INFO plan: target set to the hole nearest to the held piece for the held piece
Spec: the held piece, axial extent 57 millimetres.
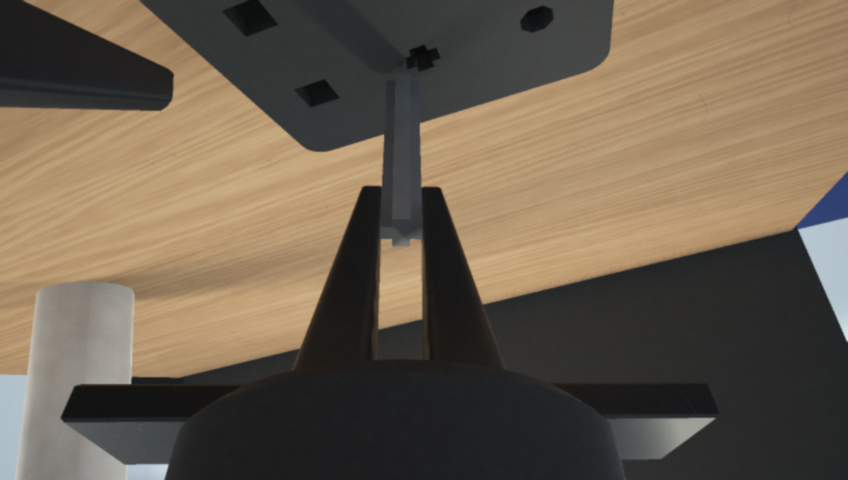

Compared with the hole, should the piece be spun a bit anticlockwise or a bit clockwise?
anticlockwise
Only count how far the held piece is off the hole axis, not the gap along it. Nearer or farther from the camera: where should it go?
nearer
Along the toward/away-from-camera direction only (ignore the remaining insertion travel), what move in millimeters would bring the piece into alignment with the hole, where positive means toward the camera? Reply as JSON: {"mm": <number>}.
{"mm": 4.6}
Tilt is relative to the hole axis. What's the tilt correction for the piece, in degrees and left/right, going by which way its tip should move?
5° left
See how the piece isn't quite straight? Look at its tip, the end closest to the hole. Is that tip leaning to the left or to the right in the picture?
Right
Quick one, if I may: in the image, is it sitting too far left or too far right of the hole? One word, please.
left
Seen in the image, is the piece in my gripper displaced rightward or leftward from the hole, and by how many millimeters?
Leftward, 7.0 mm
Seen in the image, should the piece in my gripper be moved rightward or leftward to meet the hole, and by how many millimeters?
Rightward, 7.0 mm
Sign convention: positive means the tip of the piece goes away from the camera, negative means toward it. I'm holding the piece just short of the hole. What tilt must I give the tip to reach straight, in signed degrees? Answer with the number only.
-20
